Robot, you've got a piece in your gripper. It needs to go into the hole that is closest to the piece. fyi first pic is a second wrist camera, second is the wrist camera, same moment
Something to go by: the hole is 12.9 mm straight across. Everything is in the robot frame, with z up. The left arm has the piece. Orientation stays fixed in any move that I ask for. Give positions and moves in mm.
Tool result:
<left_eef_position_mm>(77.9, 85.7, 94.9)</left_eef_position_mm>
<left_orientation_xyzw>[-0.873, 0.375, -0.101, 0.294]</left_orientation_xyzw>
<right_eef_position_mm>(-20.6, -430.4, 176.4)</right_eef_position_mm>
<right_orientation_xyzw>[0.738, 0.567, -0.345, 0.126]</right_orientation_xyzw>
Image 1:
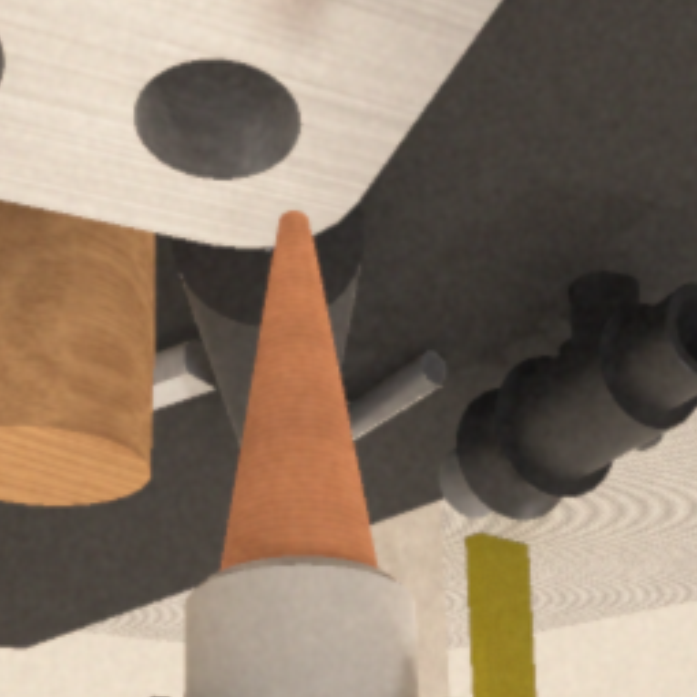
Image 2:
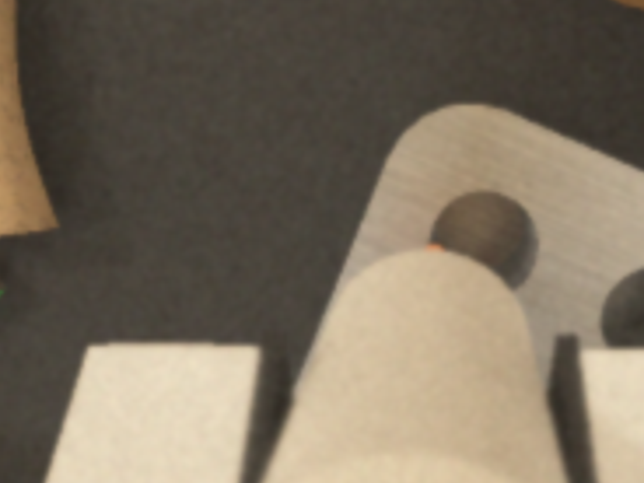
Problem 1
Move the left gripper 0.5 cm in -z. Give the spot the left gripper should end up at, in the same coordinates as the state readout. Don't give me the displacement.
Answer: (77.9, 85.7, 89.9)
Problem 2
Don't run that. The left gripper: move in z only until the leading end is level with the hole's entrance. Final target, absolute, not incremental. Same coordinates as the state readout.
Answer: (77.9, 85.7, 86.8)
